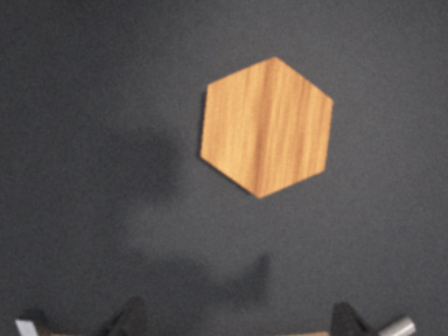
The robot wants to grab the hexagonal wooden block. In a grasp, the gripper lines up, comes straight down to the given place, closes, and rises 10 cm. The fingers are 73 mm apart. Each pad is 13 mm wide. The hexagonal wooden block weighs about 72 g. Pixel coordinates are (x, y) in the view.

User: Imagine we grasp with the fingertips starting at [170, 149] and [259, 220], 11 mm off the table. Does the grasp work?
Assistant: No
